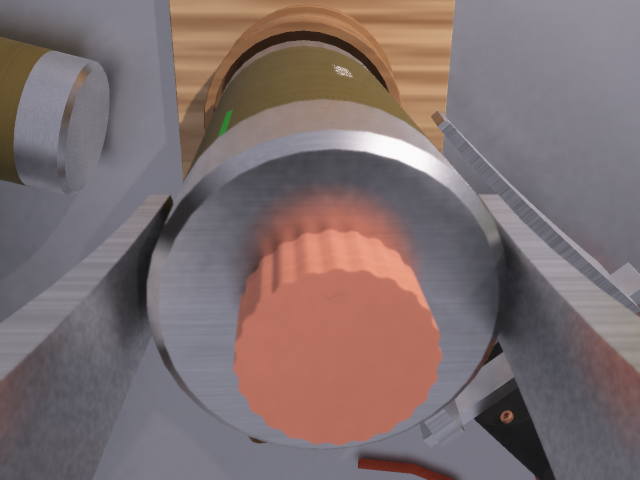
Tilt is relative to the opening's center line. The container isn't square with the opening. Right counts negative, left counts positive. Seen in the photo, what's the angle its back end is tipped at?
-4°
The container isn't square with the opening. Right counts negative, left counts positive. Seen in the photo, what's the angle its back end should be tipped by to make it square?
4°
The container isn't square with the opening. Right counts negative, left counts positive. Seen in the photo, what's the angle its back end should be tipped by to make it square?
4°
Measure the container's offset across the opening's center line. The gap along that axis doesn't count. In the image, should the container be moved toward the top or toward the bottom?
Bottom
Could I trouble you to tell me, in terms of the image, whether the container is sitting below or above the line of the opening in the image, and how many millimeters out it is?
Above, 0.7 mm
